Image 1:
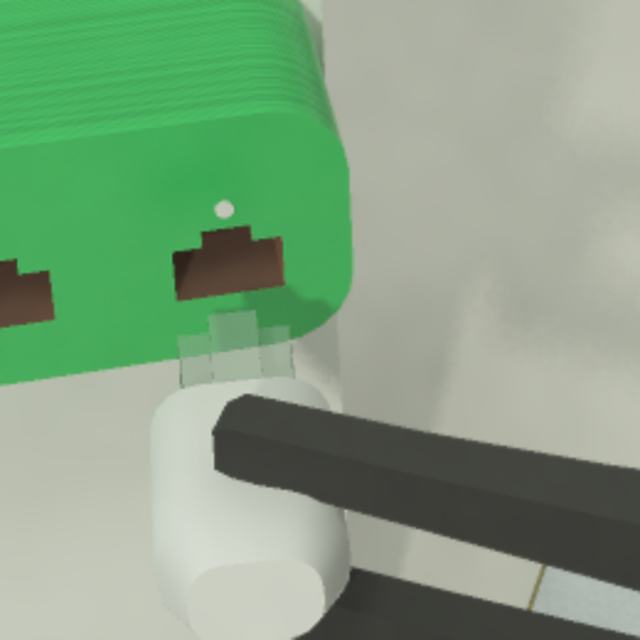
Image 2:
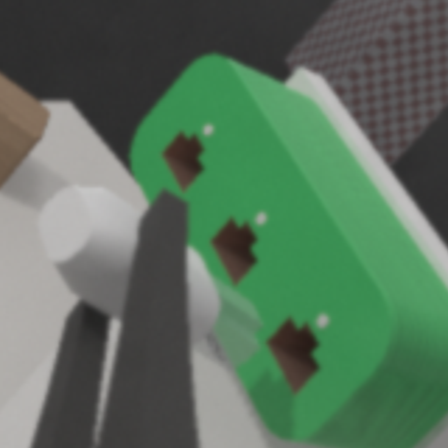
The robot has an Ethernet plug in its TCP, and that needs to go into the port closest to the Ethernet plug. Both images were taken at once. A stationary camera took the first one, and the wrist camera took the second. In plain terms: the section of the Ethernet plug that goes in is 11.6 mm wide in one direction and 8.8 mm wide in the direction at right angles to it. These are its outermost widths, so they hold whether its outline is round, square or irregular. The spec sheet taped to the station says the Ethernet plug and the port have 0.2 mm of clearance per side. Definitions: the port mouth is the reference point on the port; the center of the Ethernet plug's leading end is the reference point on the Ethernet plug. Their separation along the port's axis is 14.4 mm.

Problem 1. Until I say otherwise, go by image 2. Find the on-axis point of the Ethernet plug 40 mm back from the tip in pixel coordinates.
(84, 236)
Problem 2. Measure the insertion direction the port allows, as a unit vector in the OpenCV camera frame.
[0.67, 0.35, 0.65]
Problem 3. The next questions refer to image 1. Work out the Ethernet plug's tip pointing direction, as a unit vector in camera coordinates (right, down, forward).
[-0.13, -0.36, 0.92]
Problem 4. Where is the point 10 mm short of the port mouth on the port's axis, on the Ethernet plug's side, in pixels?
(242, 328)
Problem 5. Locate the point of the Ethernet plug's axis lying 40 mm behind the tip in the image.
(253, 573)
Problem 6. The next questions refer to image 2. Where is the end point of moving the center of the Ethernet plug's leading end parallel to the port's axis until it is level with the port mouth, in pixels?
(289, 349)
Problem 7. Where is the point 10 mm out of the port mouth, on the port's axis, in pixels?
(254, 345)
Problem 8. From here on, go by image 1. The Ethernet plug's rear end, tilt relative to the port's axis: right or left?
Left
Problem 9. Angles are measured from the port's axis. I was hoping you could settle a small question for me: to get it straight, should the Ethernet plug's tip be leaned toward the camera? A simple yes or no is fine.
Yes
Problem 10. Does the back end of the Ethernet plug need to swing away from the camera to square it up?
Yes
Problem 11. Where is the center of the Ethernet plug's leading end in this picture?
(235, 357)
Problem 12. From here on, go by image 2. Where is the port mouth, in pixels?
(292, 354)
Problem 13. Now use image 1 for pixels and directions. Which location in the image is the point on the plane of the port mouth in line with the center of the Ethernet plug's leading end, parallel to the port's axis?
(217, 271)
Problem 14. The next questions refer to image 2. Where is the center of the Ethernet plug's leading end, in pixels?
(234, 335)
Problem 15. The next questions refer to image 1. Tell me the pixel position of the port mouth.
(229, 269)
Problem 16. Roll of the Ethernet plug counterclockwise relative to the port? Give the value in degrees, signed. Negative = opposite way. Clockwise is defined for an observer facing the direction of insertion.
0.0
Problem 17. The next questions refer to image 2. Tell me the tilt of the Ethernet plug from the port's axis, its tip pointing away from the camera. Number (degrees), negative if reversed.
3.3
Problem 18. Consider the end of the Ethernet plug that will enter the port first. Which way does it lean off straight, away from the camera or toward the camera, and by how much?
Away from the camera, 3.3°
